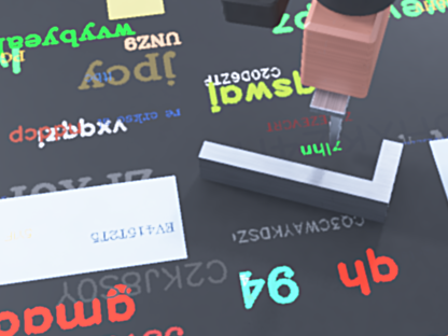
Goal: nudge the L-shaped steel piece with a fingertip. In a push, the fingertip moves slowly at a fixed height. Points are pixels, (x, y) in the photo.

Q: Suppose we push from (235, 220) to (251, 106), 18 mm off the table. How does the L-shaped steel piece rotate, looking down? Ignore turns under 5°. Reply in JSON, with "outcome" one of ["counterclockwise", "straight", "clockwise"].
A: {"outcome": "clockwise"}
